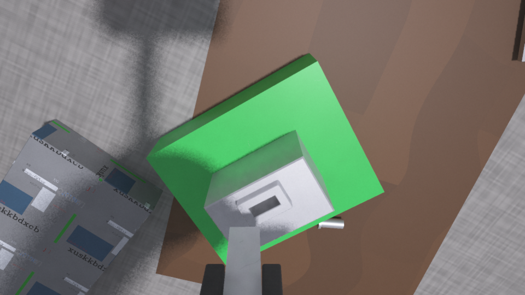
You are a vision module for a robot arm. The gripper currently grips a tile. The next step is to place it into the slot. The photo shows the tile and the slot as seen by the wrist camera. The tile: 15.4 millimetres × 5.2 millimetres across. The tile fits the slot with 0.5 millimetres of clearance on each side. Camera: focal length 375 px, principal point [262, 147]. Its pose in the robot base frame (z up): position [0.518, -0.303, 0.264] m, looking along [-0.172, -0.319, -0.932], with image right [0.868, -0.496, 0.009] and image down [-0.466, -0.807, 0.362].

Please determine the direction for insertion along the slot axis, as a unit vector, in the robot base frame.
[0.00, 0.00, -1.00]
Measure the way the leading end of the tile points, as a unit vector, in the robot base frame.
[-0.02, 0.01, -1.00]
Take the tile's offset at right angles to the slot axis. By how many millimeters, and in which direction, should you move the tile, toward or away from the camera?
7 mm toward the camera
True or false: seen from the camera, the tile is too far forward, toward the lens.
False
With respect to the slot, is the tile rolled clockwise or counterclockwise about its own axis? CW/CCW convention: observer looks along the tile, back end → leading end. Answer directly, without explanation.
clockwise
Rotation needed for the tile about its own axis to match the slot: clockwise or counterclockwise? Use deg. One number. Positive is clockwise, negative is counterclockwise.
-29.8
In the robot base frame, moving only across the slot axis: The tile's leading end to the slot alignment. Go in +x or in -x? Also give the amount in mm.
+x, 12 mm
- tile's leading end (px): [244, 230]
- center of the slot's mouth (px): [264, 206]
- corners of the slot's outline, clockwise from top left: [248, 209], [274, 195], [280, 204], [254, 217]
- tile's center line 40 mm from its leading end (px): [243, 285]
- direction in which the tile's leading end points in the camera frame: [-0.03, -0.36, 0.93]
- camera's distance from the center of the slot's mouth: 20.7 cm
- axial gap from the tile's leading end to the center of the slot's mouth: 13 mm
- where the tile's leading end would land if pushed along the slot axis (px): [245, 217]
